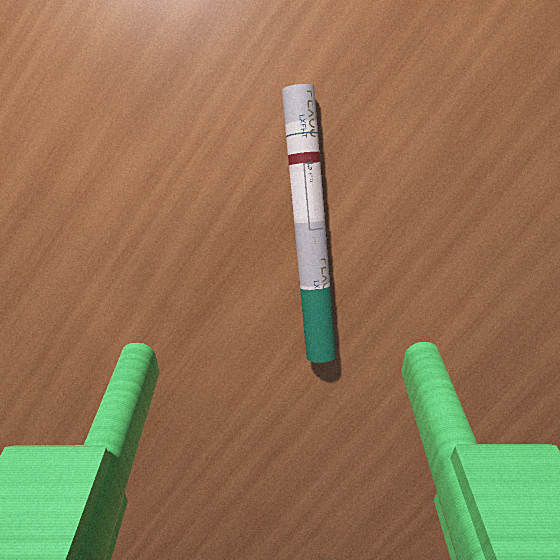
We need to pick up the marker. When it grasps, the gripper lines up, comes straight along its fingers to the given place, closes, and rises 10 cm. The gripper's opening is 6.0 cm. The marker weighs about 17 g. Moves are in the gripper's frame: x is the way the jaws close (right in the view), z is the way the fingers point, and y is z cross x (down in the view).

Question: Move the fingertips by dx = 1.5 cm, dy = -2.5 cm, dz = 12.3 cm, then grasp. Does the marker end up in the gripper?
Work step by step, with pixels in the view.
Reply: Open fingertips: (246, 115) and (381, 114)
Their height above the table: 3.3 cm
Way in: clear.
Between the pads: nothing. They close 1.6 cm short of it.
Answer: No.
